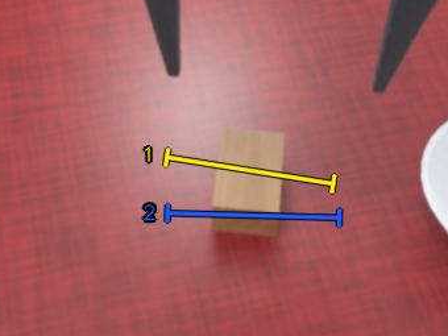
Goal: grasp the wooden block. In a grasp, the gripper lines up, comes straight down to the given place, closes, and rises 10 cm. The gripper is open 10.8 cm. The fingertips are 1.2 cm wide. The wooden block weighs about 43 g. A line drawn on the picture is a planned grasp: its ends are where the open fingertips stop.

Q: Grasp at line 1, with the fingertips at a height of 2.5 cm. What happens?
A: It's held firmly, and lifts cleanly.
